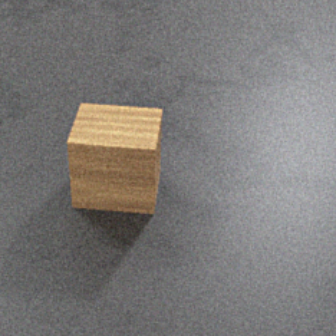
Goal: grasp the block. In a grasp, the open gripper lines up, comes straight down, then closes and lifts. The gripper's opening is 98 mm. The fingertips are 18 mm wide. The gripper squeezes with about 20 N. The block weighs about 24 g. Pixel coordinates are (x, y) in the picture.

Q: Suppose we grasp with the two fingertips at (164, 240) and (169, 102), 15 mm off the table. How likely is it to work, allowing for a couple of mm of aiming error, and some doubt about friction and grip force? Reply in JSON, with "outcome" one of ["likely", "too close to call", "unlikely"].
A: {"outcome": "likely"}
